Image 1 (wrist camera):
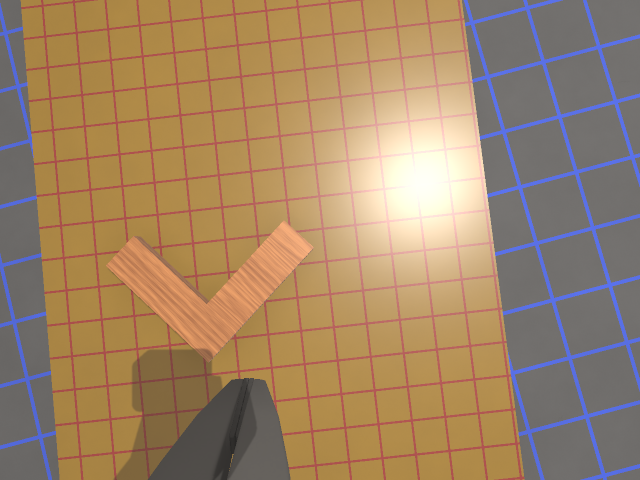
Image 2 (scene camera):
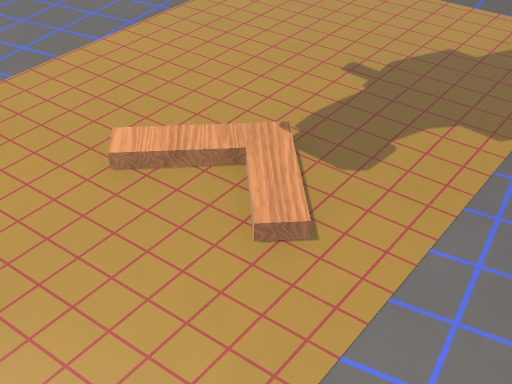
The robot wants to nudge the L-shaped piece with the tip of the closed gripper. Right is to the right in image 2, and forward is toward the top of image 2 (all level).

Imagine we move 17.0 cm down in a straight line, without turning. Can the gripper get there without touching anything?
Yes
